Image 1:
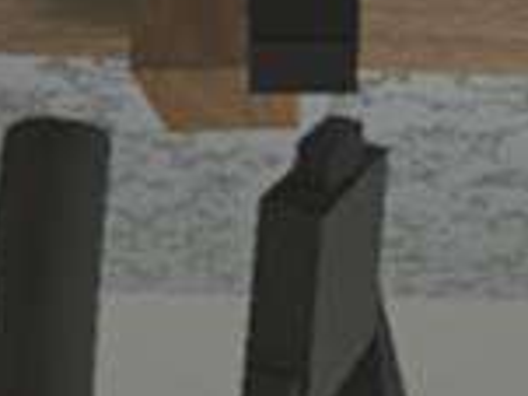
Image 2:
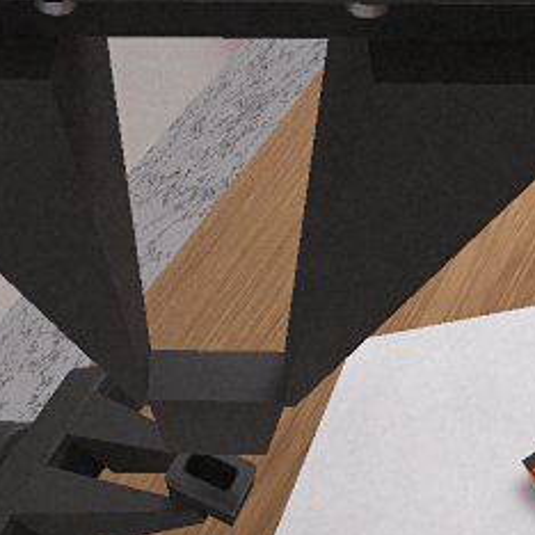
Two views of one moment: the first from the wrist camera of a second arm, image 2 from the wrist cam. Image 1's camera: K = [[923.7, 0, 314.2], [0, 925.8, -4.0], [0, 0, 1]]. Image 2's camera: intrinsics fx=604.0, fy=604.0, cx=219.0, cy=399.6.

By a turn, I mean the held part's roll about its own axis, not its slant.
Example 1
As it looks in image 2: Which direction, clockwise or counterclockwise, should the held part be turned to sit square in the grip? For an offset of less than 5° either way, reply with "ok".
ok
